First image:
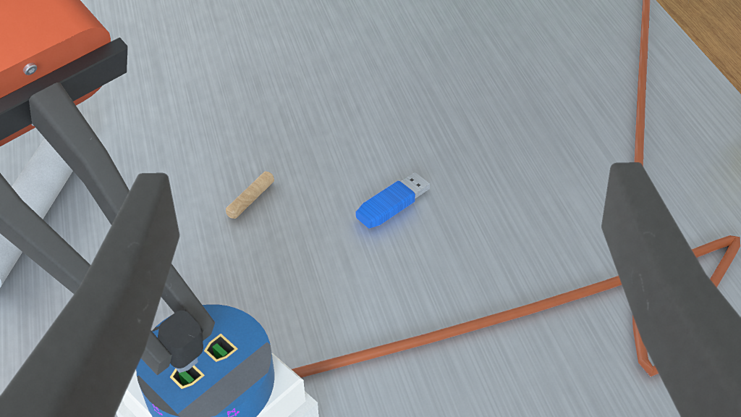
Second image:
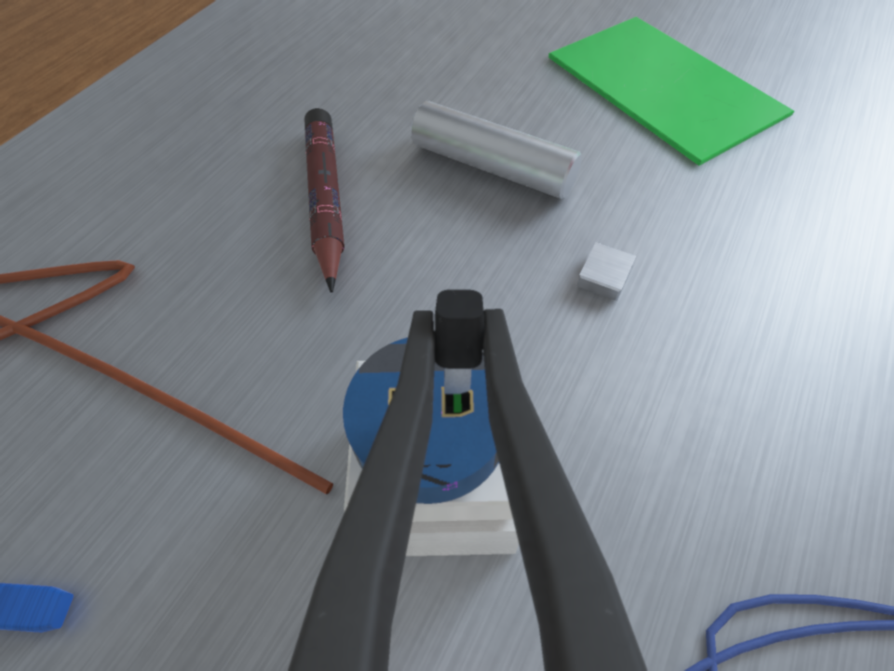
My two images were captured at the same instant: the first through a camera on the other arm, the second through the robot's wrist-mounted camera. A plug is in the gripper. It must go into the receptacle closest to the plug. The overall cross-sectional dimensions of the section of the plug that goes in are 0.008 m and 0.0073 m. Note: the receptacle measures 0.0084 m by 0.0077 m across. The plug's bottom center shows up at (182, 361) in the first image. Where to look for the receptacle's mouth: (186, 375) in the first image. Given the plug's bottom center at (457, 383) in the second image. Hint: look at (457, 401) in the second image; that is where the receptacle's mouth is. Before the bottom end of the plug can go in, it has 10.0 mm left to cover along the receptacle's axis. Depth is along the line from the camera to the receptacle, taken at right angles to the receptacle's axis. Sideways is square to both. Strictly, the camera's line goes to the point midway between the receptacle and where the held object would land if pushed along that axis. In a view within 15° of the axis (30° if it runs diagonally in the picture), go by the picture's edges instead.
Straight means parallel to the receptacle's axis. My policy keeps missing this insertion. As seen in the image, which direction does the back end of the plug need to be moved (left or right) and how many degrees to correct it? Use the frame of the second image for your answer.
Left, 3 degrees
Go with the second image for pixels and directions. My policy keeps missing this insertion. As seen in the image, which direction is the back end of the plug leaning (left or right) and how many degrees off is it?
Right, 3 degrees
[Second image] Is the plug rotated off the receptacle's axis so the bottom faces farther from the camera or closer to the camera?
closer
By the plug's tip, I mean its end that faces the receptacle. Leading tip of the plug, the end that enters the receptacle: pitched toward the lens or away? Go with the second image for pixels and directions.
Toward the lens
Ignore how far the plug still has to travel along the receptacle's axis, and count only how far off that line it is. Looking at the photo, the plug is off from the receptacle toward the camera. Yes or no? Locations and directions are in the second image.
No
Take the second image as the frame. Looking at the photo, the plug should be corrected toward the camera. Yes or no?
Yes
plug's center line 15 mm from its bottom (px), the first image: (181, 345)
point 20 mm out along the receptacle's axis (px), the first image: (177, 344)
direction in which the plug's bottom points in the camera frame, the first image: [-0.15, 0.51, 0.85]
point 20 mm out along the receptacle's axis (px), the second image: (456, 368)
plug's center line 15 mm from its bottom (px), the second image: (458, 345)
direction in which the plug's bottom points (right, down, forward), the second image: [-0.01, 0.74, 0.67]
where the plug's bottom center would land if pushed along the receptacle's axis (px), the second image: (457, 399)
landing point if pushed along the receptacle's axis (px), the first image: (187, 376)
